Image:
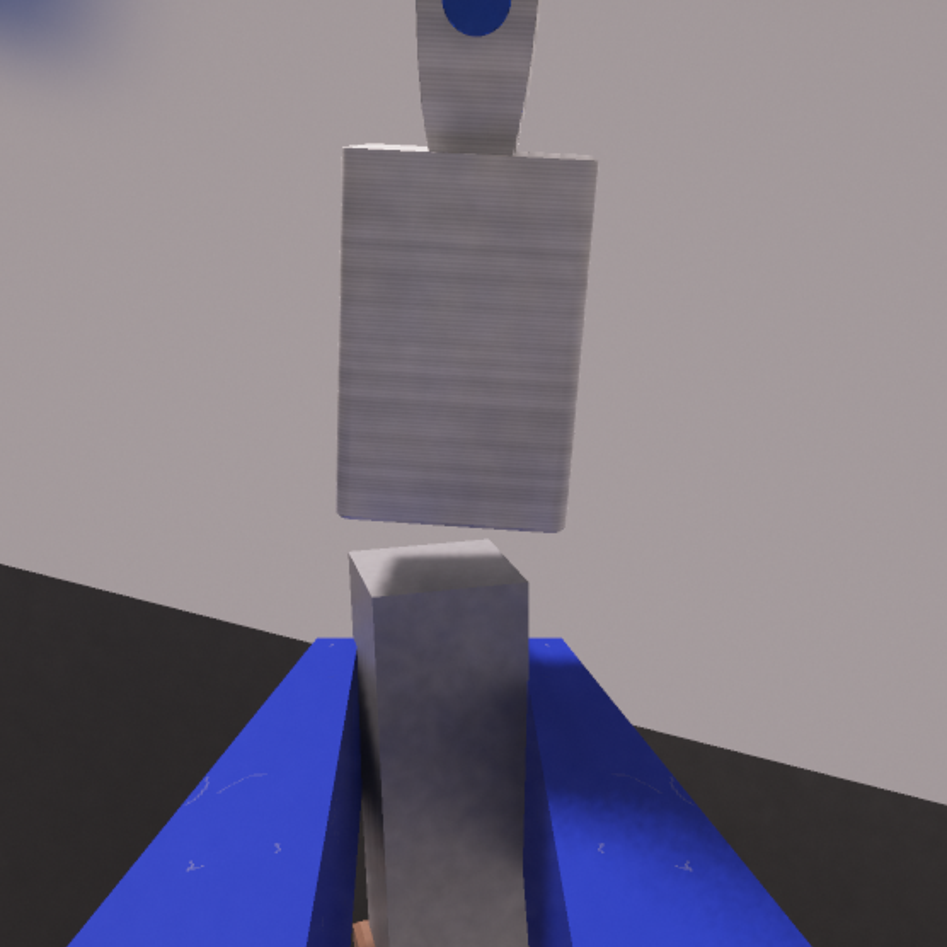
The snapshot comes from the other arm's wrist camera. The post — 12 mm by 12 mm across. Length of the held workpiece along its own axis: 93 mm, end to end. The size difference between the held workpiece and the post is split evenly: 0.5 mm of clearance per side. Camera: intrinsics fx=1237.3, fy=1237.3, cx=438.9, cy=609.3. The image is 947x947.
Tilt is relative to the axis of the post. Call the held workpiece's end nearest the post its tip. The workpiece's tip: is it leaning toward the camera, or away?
away
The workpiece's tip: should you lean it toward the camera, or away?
toward
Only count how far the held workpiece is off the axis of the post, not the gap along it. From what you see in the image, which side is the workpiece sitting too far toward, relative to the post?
The right
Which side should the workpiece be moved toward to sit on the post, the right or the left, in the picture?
left
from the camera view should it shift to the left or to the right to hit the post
to the left
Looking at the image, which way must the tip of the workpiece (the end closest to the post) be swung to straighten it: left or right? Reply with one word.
right
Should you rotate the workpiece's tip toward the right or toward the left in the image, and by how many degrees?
Toward the right, 4.4°
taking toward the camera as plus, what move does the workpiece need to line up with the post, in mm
-3 mm
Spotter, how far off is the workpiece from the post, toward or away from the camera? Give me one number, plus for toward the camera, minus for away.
+3 mm
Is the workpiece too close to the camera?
Yes.
